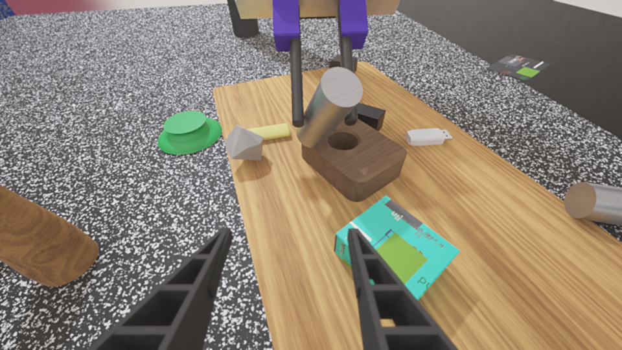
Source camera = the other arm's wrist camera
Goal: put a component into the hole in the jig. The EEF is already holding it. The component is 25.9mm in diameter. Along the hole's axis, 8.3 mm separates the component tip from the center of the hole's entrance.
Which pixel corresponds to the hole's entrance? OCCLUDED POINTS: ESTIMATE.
(342, 138)
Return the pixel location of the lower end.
(311, 133)
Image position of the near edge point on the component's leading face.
(307, 147)
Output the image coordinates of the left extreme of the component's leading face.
(296, 130)
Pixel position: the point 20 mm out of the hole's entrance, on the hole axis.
(344, 118)
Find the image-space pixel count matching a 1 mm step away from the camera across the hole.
0.7
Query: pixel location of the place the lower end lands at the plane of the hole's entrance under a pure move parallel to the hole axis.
(311, 141)
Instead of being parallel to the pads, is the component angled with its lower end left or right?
left
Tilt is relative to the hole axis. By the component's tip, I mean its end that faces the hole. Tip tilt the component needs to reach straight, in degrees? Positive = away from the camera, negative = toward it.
-29°
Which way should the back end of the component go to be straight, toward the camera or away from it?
Away from the camera, by 29°.
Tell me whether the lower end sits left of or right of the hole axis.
left
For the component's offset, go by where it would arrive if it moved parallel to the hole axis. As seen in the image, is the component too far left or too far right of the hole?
Too far left
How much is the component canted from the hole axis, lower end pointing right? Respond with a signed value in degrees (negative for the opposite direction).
-18
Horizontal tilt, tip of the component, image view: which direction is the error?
Left
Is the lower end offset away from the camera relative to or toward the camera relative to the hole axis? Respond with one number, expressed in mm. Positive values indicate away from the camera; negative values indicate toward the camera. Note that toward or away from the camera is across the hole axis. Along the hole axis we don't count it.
-5
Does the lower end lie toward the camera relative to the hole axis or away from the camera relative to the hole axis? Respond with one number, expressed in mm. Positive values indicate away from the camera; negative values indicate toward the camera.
-5
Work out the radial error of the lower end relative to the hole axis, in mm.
27 mm
